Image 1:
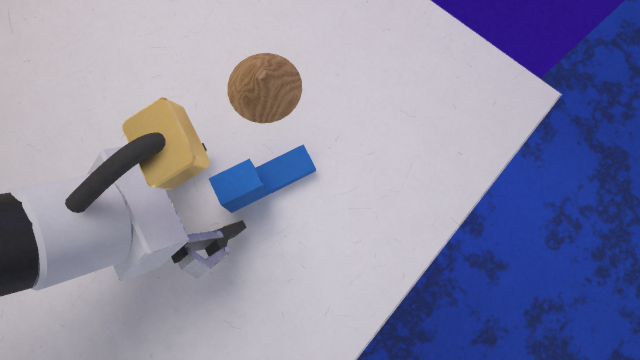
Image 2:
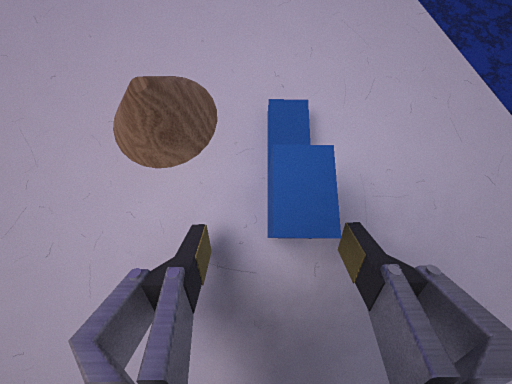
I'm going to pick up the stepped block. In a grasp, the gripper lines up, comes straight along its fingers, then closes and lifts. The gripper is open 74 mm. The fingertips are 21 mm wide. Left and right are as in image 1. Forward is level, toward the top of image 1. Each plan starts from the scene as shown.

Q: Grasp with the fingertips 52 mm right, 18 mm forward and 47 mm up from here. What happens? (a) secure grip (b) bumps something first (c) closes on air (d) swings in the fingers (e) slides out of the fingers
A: c

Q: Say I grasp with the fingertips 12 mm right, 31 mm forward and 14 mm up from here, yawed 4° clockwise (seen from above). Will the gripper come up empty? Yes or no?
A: Yes

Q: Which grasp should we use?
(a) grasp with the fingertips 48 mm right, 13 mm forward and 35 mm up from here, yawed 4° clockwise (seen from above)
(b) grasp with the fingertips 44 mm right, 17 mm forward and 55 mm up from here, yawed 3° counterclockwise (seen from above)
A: (a)

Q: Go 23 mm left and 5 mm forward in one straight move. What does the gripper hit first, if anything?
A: Nothing

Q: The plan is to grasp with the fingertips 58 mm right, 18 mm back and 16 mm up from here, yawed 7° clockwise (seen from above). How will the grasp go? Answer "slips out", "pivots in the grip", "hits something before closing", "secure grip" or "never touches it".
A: hits something before closing
